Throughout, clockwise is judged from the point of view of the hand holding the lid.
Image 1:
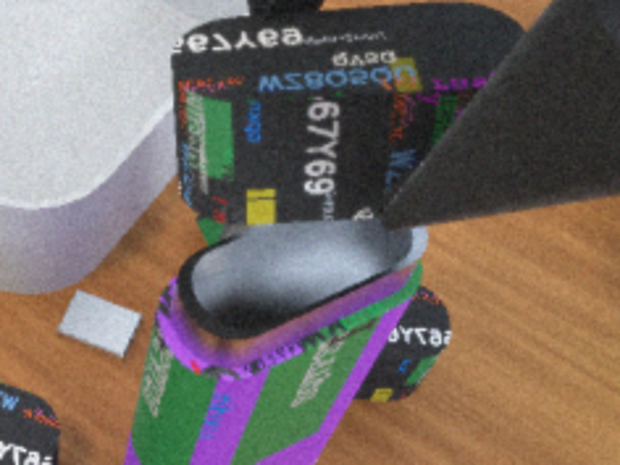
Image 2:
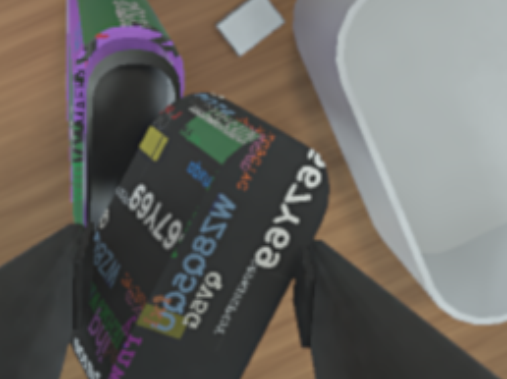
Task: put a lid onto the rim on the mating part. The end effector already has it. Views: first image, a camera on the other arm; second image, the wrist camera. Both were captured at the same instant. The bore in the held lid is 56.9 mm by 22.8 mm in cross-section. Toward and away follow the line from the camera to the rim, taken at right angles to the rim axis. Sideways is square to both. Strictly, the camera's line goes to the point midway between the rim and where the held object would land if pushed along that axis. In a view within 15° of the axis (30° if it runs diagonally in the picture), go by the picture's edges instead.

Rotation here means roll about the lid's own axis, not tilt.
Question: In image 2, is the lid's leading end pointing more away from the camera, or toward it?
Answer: away
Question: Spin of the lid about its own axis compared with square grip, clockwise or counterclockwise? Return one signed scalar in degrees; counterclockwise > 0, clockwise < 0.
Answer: -29
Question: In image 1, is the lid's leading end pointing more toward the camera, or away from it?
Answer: away
